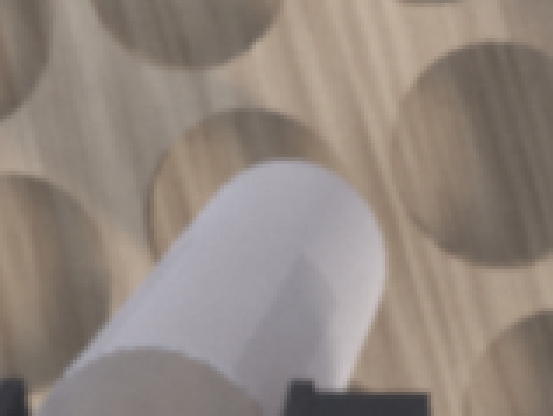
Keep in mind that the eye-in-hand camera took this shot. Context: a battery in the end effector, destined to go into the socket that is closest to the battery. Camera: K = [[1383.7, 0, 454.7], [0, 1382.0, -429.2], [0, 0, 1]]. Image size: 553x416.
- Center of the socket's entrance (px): (250,220)
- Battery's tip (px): (290,259)
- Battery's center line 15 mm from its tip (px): (235,350)
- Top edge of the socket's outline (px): (252,107)
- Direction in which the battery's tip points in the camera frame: [0.11, 0.11, 0.99]
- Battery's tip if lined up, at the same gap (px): (241,232)
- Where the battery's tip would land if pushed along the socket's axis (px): (297,246)

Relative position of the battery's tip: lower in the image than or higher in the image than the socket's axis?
Lower

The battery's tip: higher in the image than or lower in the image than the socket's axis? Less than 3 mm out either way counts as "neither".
neither

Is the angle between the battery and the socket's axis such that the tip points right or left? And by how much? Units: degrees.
Right, 0.1°
